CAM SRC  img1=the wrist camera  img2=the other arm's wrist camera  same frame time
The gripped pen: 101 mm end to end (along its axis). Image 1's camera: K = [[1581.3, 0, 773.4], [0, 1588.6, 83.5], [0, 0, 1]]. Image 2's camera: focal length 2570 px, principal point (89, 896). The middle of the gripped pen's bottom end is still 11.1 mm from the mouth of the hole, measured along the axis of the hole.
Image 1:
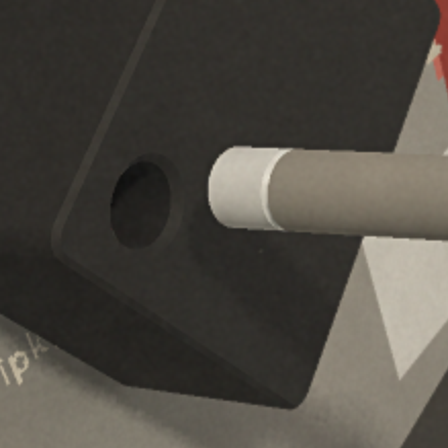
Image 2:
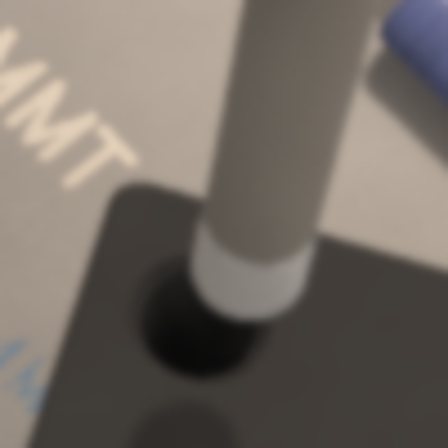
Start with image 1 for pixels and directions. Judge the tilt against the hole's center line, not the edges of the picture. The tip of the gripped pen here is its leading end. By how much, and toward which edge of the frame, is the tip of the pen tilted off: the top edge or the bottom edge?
2° toward the bottom edge
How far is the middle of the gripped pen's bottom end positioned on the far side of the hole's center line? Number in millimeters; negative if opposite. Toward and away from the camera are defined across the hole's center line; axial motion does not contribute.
1.2
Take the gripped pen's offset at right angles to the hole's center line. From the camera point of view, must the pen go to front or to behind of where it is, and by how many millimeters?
To front, 1.2 mm
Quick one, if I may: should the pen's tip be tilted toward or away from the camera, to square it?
Toward
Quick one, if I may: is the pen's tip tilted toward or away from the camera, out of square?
Away
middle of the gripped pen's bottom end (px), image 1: (230, 186)
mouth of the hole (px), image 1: (148, 206)
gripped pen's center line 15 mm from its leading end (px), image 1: (327, 191)
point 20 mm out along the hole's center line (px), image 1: (279, 219)
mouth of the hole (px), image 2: (199, 319)
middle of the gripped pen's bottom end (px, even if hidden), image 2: (247, 273)
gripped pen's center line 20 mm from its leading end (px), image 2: (276, 149)
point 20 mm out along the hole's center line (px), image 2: (216, 217)
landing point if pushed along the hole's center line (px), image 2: (236, 328)
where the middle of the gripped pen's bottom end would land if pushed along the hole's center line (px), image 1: (158, 180)
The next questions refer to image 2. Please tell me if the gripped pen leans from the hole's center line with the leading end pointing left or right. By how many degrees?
left, 1°
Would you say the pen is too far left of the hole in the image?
No
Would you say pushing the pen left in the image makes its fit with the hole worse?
No
